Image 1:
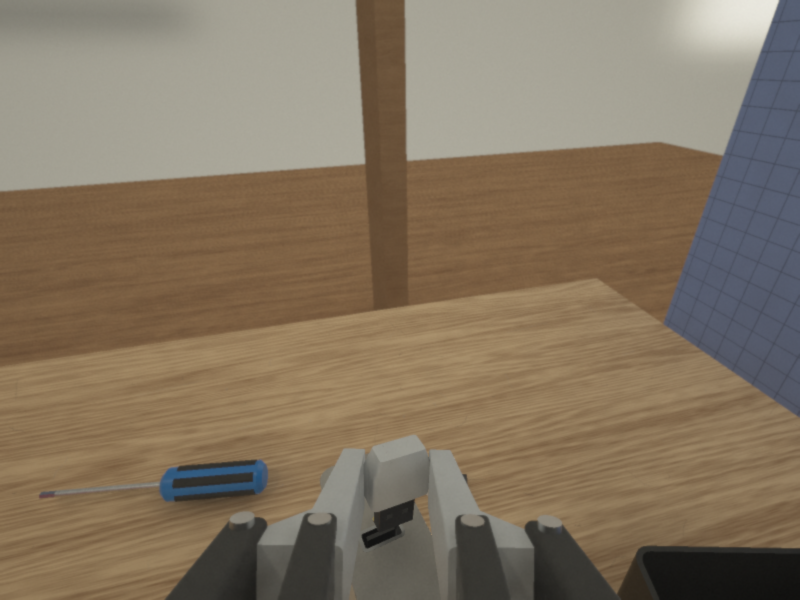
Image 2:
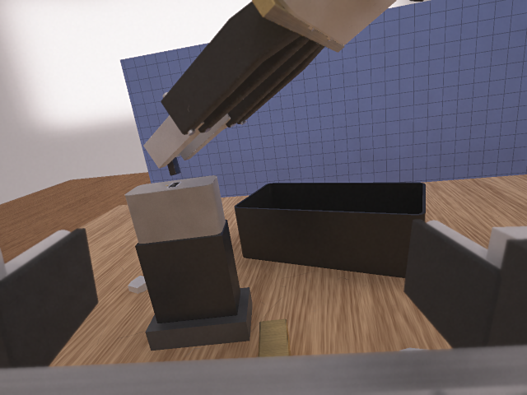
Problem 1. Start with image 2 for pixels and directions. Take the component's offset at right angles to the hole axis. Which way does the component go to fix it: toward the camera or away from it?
Toward the camera, 3.2 mm.
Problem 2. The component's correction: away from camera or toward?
Toward the camera.
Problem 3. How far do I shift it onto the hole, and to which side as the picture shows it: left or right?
2.5 mm to the left
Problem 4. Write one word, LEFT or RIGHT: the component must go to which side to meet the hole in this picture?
LEFT
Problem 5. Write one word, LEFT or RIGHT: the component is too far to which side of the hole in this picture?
RIGHT
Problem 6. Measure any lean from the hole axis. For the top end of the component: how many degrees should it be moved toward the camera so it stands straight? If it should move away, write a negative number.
+8°
